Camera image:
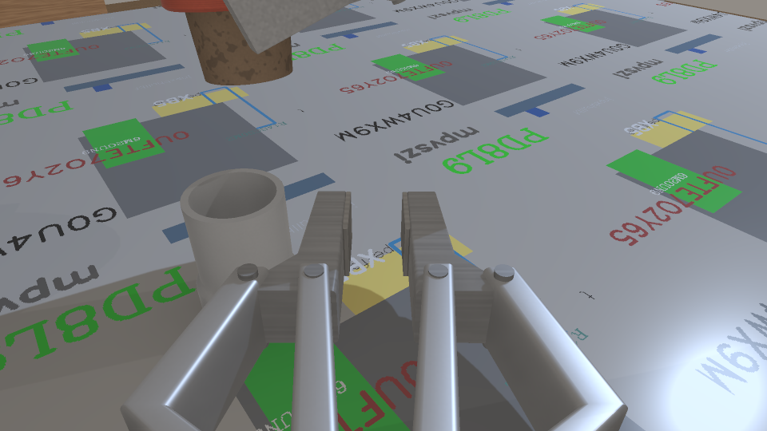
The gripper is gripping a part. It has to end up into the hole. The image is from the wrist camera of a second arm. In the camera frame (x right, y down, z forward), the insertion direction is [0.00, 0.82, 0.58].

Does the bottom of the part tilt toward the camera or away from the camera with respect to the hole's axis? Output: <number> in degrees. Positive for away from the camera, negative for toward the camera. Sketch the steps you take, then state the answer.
If it were straight, the part would be seen about 71° from end-on
It's seen about 78° from end-on
Its rear end leans 78 - 71 = 7° away from the camera, so its bottom points toward the camera
So: -7

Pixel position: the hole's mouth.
(233, 193)

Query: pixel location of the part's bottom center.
(249, 74)

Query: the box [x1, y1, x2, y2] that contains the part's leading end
[205, 64, 292, 85]

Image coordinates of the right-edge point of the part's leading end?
(292, 69)

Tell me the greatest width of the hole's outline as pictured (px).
89

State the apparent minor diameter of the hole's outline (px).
45

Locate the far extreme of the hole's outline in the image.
(230, 172)

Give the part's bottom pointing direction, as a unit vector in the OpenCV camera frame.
[0.05, 0.87, 0.48]

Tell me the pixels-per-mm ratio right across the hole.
2.7

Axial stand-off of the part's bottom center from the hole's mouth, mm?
45.1 mm

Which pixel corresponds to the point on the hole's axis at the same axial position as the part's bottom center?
(210, 80)

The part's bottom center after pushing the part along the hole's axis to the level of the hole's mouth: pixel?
(266, 184)
